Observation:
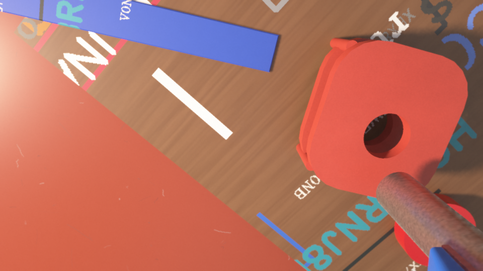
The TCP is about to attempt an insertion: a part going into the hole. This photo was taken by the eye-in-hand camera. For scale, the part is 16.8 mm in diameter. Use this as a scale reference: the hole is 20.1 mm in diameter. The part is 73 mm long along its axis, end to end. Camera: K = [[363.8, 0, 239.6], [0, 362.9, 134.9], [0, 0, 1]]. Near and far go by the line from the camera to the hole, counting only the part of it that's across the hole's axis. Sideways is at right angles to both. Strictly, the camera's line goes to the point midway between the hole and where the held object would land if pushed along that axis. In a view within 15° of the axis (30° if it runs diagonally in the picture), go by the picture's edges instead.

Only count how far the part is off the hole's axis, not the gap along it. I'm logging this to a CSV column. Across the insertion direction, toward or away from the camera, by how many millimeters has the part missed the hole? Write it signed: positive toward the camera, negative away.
-12.4

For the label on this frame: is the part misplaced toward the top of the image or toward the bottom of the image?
Bottom

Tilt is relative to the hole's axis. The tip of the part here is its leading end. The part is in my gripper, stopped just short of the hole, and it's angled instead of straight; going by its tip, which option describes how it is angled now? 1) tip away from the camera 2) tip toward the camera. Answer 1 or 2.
2

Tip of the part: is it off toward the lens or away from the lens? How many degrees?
Toward the lens, 3°

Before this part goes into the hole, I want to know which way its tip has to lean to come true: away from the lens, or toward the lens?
Away from the lens
